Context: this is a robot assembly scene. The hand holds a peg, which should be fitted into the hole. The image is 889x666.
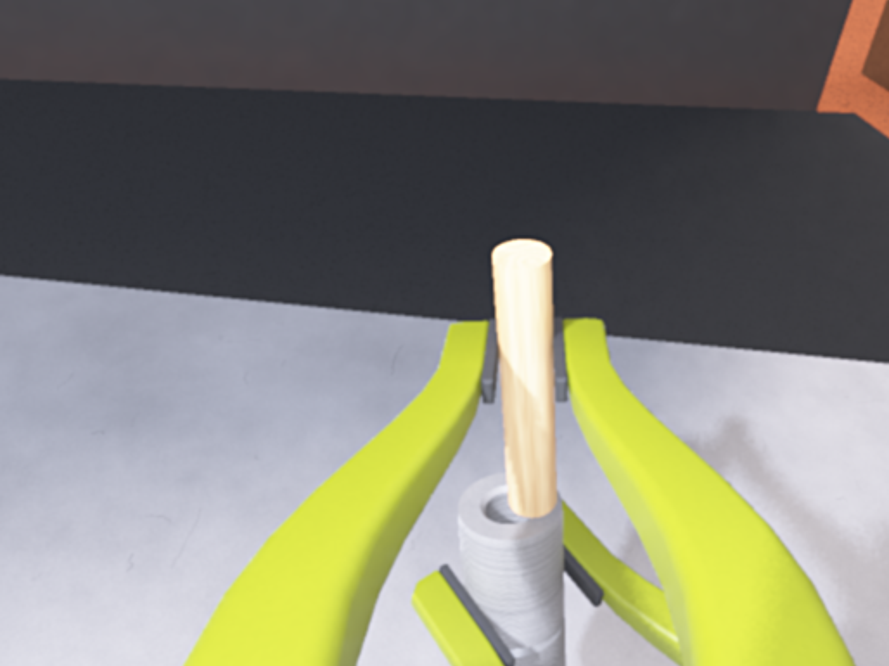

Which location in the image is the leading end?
(532, 497)
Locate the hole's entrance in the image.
(510, 504)
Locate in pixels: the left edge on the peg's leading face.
(508, 499)
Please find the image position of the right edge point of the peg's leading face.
(557, 496)
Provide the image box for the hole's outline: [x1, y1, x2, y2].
[484, 488, 535, 521]
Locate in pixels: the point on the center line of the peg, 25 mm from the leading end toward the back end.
(528, 396)
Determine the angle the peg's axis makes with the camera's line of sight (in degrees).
43
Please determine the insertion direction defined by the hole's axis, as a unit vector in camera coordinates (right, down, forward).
[0.03, 0.97, 0.25]
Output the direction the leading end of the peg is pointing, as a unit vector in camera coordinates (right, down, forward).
[0.04, 0.90, 0.43]
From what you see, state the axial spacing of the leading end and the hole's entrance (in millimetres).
2
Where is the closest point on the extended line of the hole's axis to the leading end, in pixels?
(509, 494)
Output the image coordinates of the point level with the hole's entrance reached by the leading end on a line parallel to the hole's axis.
(533, 506)
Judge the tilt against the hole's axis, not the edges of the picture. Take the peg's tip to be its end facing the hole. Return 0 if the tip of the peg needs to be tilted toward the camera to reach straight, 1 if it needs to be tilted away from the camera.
0
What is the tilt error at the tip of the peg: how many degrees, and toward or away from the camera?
11° away from the camera
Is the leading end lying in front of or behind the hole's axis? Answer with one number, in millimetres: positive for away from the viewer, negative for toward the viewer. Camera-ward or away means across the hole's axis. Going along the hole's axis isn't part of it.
-1
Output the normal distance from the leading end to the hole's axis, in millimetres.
5
